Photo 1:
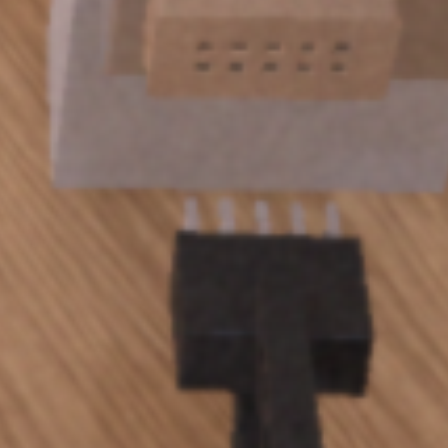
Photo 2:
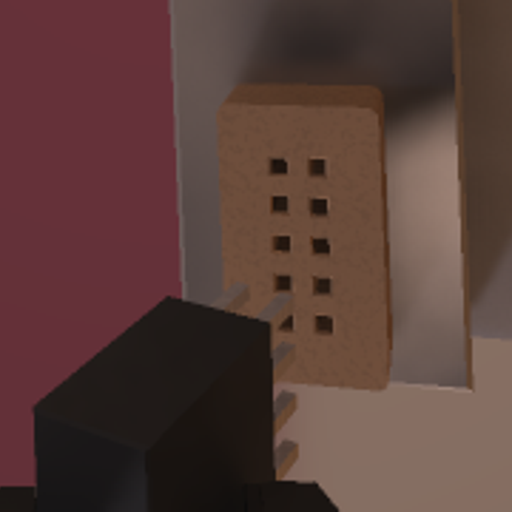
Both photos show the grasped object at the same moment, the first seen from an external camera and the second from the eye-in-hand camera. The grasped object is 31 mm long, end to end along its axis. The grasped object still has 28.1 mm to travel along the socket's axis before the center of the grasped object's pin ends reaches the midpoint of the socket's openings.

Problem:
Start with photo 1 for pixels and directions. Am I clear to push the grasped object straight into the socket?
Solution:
No. Swing the grasped object's rear end 17 deg away from the camera, pivoting on its leading end. Move the grasped object 4 mm right and 1 mm away from the camera. Then slide it straight in.
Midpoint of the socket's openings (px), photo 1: (273, 58)
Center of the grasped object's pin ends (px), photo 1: (258, 218)
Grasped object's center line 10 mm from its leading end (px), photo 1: (264, 264)
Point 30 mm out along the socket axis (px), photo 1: (286, 230)
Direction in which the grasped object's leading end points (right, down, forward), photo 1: [-0.03, -0.53, 0.85]
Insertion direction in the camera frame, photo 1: [-0.03, -0.75, 0.66]
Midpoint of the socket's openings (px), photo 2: (301, 245)
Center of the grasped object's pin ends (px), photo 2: (267, 392)
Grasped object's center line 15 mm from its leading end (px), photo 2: (195, 475)
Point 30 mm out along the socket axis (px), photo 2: (263, 365)
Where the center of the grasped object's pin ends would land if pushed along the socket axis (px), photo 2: (301, 275)
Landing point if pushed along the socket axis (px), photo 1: (247, 58)
